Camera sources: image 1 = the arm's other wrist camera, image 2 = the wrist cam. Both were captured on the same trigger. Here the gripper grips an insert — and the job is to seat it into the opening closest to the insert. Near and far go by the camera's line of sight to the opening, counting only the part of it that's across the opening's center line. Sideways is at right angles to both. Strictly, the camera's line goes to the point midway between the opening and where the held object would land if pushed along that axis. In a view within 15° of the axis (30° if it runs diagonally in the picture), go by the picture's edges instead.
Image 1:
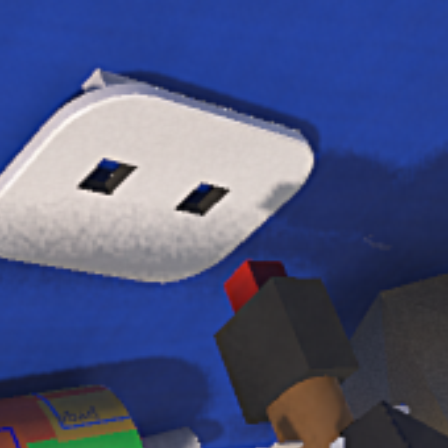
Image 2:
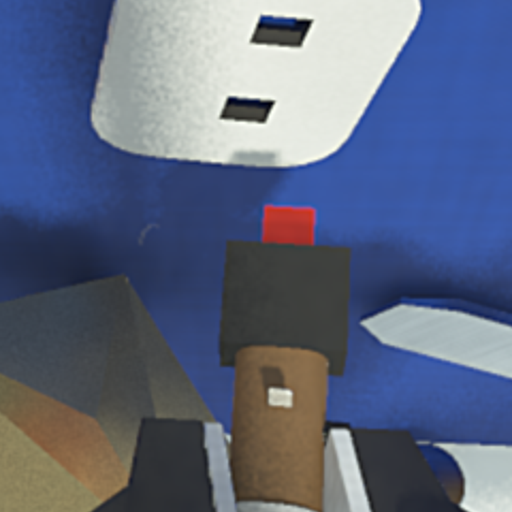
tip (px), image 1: (252, 272)
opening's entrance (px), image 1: (202, 199)
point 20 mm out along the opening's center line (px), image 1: (260, 321)
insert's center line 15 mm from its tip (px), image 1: (294, 378)
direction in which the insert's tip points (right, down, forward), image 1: [-0.25, -0.82, 0.51]
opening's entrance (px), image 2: (246, 110)
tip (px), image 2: (288, 217)
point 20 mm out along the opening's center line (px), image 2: (246, 259)
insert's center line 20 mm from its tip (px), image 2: (280, 382)
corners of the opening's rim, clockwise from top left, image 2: (227, 95), (276, 100), (265, 123), (218, 119)
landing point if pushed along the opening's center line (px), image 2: (287, 99)
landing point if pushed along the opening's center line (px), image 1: (205, 175)

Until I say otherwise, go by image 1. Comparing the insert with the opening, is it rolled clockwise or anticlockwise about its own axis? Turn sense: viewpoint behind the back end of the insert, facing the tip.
anticlockwise

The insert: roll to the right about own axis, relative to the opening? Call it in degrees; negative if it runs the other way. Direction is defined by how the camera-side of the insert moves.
-12

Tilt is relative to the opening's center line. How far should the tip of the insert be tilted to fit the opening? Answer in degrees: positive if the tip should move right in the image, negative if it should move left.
-3°

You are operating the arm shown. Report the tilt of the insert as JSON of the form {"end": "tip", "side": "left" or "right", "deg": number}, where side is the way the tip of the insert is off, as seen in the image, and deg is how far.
{"end": "tip", "side": "right", "deg": 3}

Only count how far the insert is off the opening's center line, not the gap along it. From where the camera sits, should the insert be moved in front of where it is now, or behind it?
behind

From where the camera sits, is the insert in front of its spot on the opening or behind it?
in front

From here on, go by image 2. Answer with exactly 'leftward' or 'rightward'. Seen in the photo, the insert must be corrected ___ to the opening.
leftward

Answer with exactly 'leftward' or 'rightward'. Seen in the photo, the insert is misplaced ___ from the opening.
rightward

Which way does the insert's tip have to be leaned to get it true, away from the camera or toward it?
Toward

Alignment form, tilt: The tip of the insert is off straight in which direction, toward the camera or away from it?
The tip is off straight by 2° away from the camera.
